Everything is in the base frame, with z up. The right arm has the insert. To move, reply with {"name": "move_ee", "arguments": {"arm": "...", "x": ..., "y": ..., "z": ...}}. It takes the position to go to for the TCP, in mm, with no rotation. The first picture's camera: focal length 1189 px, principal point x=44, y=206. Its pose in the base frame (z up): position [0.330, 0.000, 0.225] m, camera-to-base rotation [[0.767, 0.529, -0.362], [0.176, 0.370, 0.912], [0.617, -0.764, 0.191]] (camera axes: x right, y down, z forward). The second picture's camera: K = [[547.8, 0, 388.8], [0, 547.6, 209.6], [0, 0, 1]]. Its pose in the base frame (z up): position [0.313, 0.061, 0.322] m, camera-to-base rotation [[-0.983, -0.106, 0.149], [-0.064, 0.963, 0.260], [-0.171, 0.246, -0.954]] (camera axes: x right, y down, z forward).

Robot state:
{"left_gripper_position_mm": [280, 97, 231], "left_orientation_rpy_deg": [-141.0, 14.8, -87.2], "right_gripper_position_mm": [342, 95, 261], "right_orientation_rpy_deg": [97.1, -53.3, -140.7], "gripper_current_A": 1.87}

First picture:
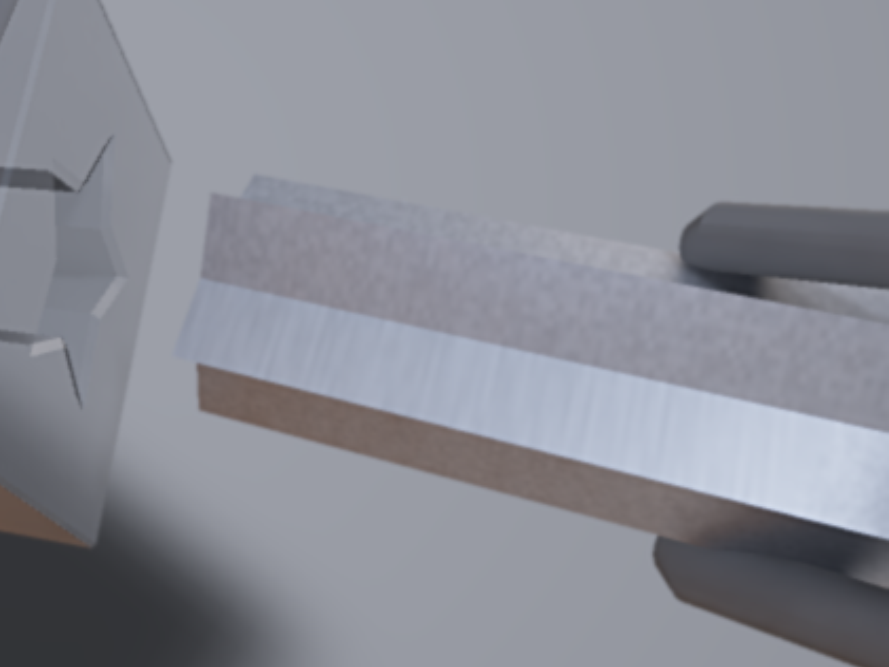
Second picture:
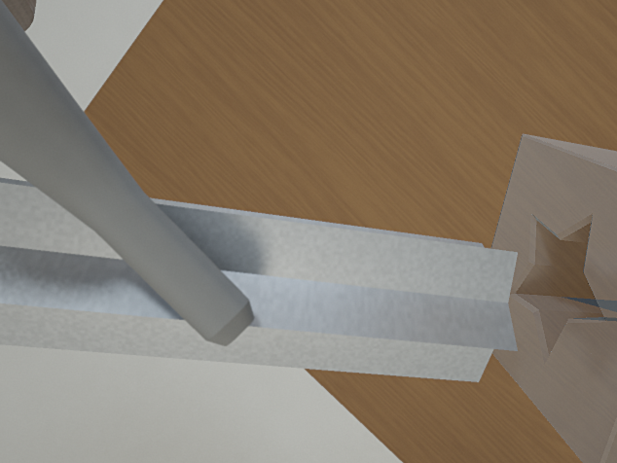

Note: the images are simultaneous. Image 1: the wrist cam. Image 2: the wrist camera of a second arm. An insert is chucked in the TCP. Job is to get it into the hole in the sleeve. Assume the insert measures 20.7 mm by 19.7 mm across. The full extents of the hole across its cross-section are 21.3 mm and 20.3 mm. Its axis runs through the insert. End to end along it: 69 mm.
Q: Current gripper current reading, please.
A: 1.87 A
